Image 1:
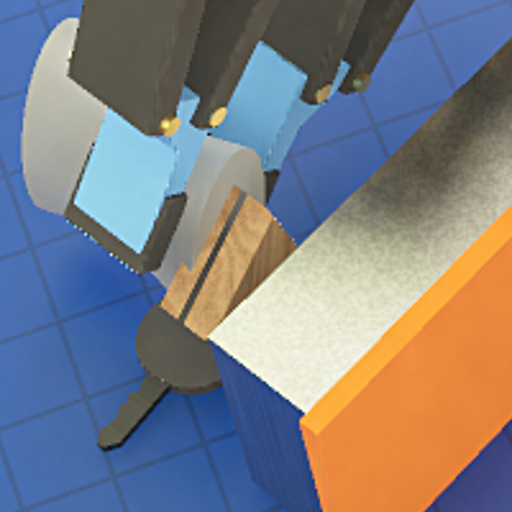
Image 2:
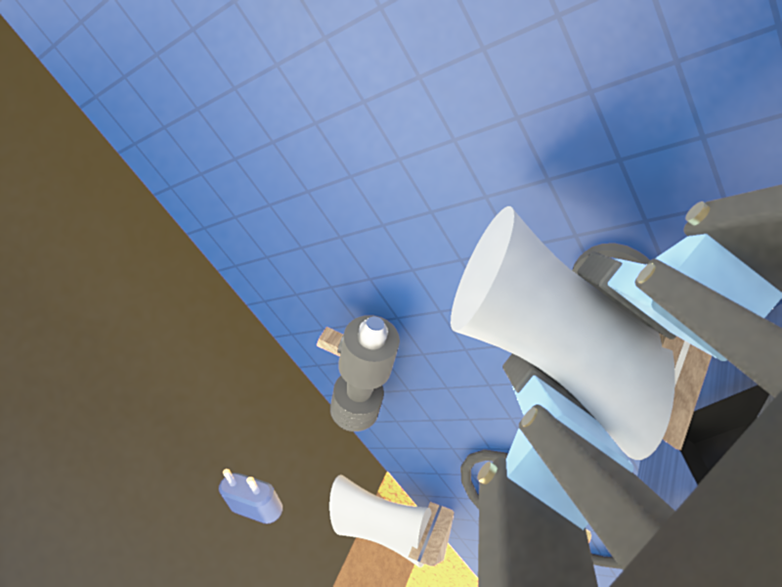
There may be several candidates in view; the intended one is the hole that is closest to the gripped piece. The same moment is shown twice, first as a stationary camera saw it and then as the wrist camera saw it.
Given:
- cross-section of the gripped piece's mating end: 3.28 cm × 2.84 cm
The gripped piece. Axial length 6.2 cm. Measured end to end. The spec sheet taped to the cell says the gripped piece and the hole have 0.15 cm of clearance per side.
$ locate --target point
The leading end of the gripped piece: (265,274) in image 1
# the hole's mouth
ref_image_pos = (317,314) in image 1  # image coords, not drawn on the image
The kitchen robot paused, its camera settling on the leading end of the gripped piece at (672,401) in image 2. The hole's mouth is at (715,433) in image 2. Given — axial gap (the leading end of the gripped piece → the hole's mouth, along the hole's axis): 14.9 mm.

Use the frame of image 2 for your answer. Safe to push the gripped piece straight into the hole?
Not yet. Roll the gripped piece 17° clockwise, as seen from its tail end. Then push it straight in.
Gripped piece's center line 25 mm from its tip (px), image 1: (181,209)
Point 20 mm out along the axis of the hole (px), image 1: (248,262)
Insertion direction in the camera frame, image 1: [0.76, 0.56, -0.33]
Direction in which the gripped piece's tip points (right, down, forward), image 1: [0.76, 0.56, -0.33]
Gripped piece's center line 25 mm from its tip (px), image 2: (598,346)
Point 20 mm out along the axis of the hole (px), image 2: (657,390)
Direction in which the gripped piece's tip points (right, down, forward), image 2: [0.81, 0.58, 0.11]
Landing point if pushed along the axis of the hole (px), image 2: (715,433)
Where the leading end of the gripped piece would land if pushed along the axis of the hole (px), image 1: (317,313)
